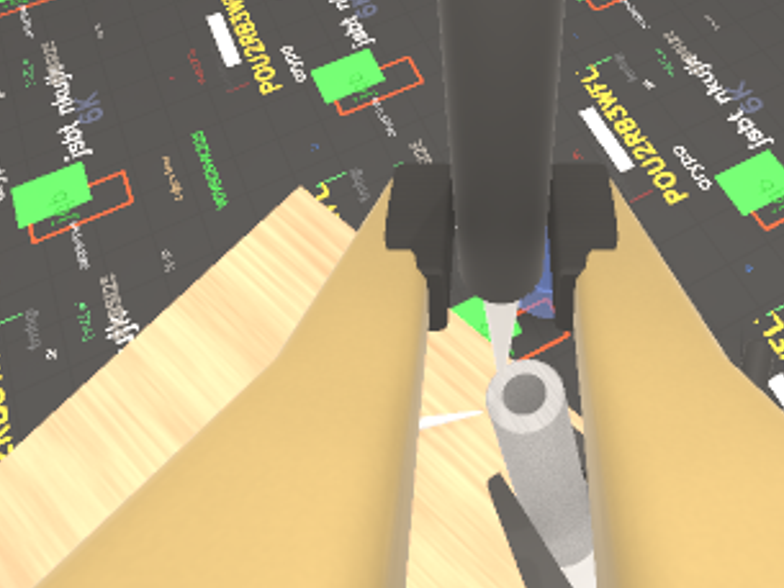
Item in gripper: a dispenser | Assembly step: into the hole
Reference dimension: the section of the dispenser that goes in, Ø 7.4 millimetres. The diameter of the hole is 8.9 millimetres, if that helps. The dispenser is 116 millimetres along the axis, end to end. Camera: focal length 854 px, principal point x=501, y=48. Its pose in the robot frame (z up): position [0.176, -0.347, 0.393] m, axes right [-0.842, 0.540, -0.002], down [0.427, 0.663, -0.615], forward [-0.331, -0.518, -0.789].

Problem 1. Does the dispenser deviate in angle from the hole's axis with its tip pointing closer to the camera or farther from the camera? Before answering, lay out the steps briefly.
If it were straight, the dispenser would be seen about 33° from end-on
It's seen about 20° from end-on
Its rear end leans 33 - 20 = 13° closer to the camera, so its tip points farther from the camera
So: Farther
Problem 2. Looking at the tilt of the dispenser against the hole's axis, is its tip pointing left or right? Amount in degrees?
Left, 6°
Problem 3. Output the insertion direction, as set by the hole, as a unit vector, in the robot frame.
[0.00, 0.30, -0.95]
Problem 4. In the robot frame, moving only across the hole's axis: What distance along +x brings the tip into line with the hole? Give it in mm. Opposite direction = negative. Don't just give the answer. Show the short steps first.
Move right ≈ 3.3 mm, along [-0.95, 0.29, 0.09]
Move farther from the camera ≈ -1.1 mm, along [-0.30, -0.91, -0.28]
x: 3.3 × -0.95 + -1.1 × -0.3 = -2.8 mm
So: -2.8
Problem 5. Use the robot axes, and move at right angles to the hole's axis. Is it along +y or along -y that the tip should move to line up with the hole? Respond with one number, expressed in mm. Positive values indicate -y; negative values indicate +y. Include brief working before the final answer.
Move right ≈ 3.3 mm, along [-0.95, 0.29, 0.09]
Move farther from the camera ≈ -1.1 mm, along [-0.30, -0.91, -0.28]
y: 3.3 × 0.29 + -1.1 × -0.91 = 2.0 mm
So: -2.0
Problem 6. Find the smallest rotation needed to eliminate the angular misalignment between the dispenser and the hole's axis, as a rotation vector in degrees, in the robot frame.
[15, 2, 1]
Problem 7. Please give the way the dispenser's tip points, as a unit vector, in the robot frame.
[0.03, 0.05, -1.00]
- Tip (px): x=501, y=374
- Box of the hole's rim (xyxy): [502, 373, 546, 415]
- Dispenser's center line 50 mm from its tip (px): x=501, y=249
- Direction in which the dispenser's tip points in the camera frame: [0.00, 0.66, 0.75]
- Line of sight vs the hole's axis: 31°
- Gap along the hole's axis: 7.2 mm
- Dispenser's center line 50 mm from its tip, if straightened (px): x=449, y=198
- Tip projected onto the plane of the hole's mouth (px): x=507, y=394
